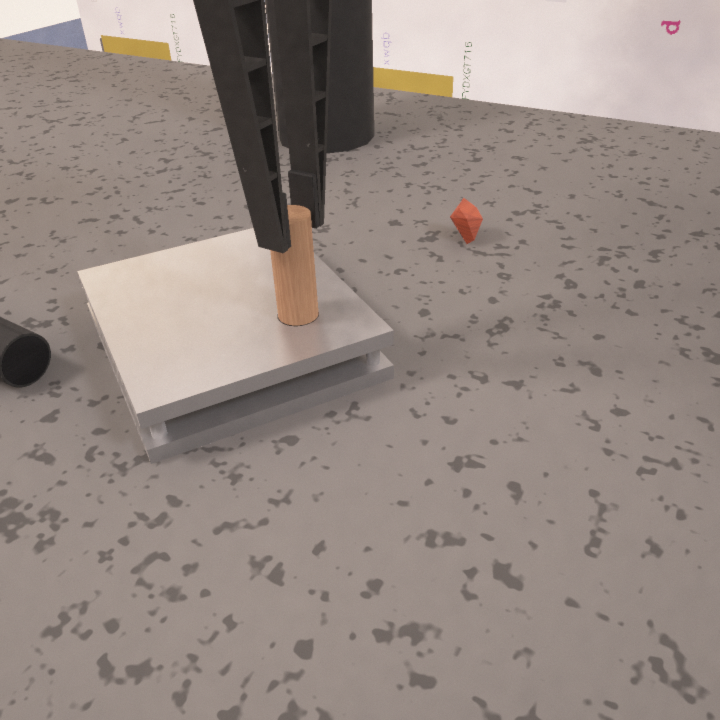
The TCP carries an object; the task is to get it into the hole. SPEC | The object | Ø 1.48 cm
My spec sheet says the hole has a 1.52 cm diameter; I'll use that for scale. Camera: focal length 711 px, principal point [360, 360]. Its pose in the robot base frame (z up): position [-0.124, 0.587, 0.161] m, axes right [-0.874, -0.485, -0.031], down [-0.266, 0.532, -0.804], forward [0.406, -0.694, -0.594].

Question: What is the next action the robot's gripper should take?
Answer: It's lined up and straight, so slide it straight in.
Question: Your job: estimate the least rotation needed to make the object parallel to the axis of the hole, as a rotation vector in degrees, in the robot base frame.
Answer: [0, 0, 0]
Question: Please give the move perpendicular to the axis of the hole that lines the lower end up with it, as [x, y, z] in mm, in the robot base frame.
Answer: [0.0, 0.1, 0.0]
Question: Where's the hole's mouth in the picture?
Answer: [298, 314]
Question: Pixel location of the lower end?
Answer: [298, 314]
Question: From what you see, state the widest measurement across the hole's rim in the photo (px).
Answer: 42
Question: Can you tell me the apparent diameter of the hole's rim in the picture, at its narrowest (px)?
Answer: 22
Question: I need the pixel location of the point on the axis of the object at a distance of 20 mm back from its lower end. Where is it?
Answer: [293, 265]
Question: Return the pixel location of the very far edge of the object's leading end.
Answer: [297, 303]
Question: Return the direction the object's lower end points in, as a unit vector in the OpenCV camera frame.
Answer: [0.03, 0.80, 0.60]
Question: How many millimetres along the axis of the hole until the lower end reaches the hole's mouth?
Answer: 0 mm
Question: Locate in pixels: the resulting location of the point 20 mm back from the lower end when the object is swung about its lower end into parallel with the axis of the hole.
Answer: [293, 265]
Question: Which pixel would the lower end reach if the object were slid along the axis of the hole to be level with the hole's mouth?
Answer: [298, 314]
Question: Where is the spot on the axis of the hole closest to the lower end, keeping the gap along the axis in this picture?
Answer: [298, 314]
